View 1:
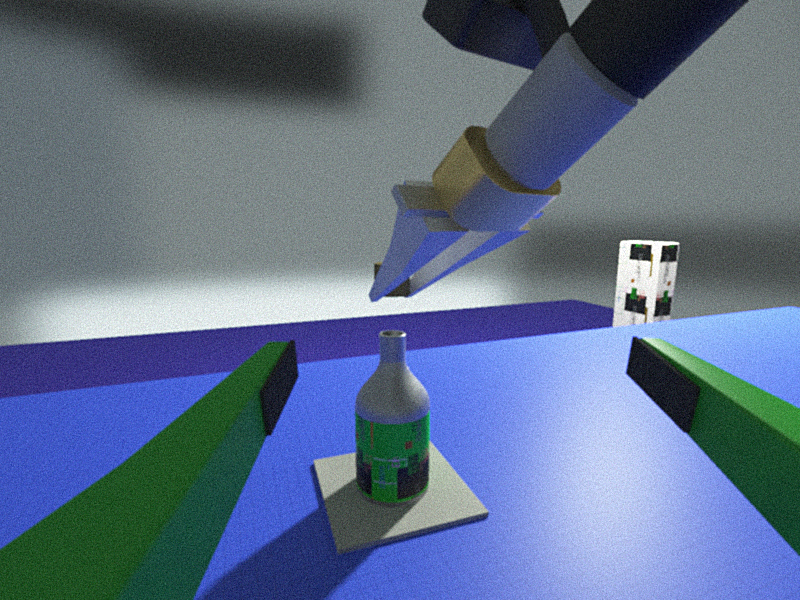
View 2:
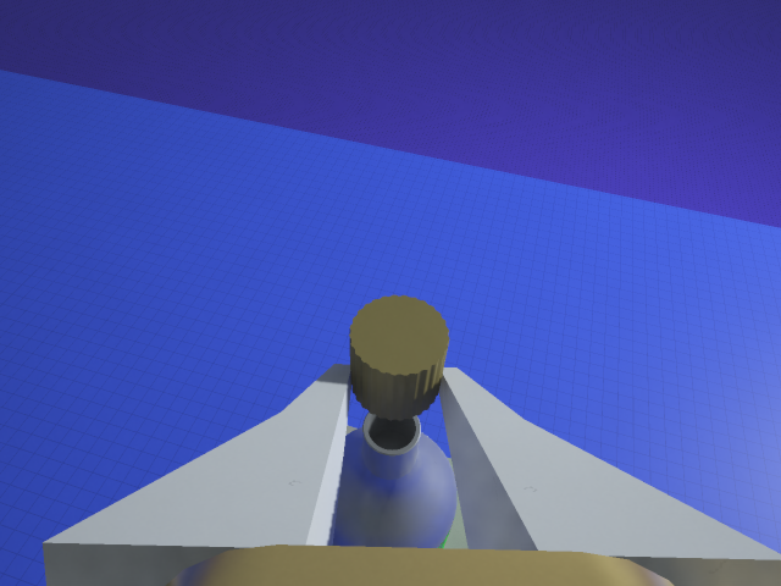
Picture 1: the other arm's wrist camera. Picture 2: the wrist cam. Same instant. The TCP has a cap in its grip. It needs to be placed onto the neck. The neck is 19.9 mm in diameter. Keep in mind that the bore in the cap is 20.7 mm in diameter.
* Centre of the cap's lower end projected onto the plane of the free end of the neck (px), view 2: [391, 427]
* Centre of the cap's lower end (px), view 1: [392, 294]
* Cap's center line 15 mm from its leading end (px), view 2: [398, 350]
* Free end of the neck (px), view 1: [392, 333]
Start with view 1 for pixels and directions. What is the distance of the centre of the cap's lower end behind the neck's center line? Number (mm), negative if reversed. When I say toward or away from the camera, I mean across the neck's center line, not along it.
-0.2
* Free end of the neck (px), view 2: [391, 427]
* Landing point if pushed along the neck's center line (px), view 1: [392, 333]
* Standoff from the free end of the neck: 30.0 mm
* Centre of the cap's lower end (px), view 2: [395, 380]
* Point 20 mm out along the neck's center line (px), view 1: [392, 307]
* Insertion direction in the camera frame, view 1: [0.00, 0.98, 0.18]
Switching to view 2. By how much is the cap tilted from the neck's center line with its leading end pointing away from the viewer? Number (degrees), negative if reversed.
0
